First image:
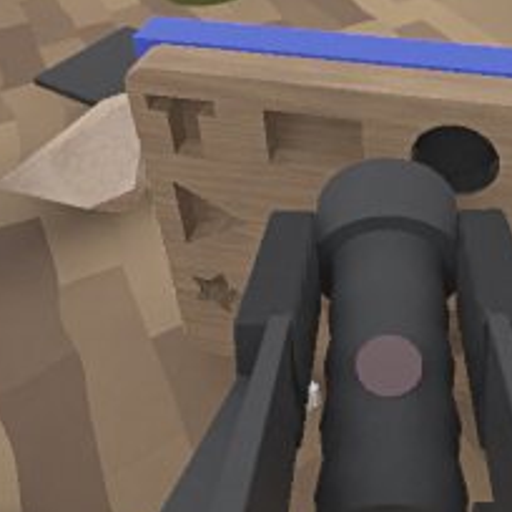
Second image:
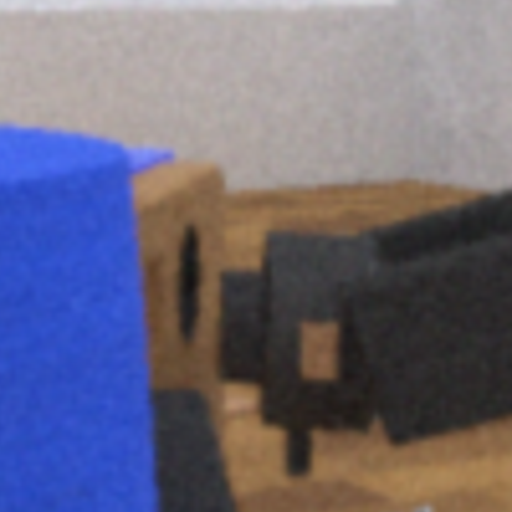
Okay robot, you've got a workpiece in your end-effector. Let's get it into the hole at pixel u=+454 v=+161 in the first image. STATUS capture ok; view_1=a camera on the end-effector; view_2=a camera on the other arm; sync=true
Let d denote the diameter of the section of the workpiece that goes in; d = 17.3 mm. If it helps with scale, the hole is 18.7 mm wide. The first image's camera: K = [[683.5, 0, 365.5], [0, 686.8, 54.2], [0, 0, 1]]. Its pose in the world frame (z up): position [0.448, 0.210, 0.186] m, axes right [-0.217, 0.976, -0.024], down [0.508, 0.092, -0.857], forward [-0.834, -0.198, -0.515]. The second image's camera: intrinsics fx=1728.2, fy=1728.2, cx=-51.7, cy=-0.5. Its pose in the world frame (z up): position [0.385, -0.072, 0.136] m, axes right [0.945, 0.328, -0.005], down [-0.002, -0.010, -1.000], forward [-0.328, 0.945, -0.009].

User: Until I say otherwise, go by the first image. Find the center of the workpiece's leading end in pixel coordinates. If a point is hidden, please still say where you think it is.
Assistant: x=386, y=188
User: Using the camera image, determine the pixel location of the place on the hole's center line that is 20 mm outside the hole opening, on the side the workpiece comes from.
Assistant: x=443, y=226
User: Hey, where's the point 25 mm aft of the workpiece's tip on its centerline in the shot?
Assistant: x=387, y=283
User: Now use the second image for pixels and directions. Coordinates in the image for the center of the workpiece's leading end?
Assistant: x=220, y=325
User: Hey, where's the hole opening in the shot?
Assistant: x=189, y=283
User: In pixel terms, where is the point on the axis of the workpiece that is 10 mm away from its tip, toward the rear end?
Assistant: x=287, y=329
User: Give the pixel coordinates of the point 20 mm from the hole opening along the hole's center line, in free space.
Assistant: x=316, y=290
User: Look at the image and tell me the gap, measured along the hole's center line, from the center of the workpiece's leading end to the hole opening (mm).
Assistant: 7
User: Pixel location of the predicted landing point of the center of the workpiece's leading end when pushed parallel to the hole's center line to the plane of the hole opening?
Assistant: x=172, y=322
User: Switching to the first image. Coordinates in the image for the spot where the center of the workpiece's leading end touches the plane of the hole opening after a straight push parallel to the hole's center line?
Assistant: x=392, y=166
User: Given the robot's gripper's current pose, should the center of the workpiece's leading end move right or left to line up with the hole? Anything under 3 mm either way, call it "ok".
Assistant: right
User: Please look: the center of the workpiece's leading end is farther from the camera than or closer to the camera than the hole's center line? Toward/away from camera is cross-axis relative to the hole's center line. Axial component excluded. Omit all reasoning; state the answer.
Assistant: farther
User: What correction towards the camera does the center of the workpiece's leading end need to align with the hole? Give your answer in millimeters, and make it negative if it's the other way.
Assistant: 6
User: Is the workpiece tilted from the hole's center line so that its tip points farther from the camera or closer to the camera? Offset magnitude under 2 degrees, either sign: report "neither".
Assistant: neither
